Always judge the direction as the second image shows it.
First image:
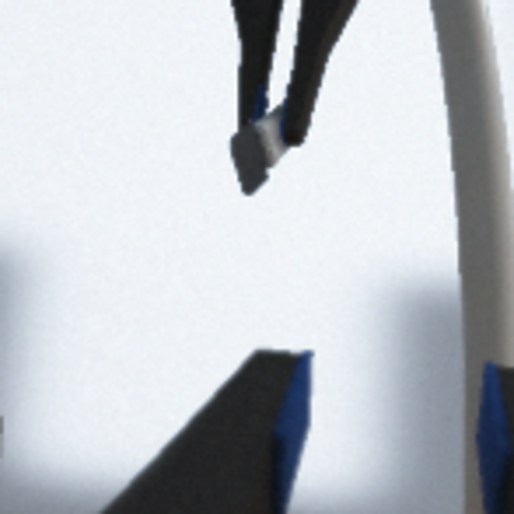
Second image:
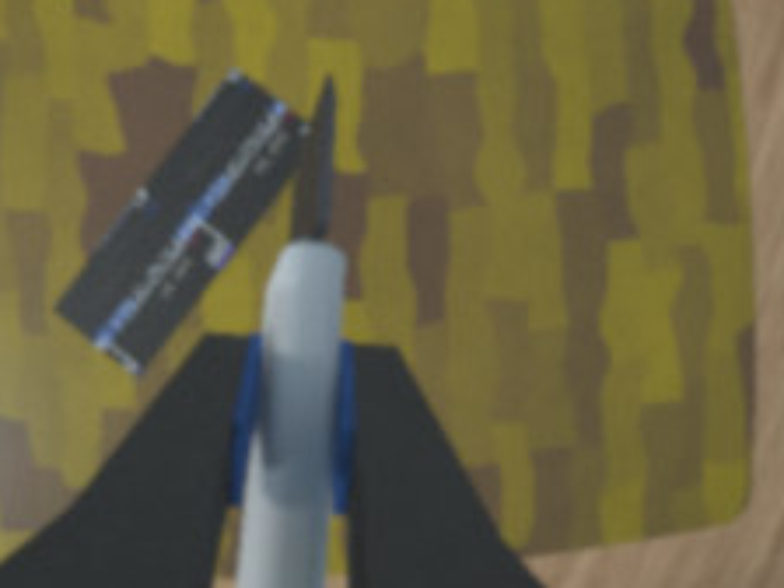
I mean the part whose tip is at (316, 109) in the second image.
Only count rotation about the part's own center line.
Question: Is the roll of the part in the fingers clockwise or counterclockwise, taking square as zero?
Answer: Clockwise

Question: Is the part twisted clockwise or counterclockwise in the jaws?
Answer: Clockwise
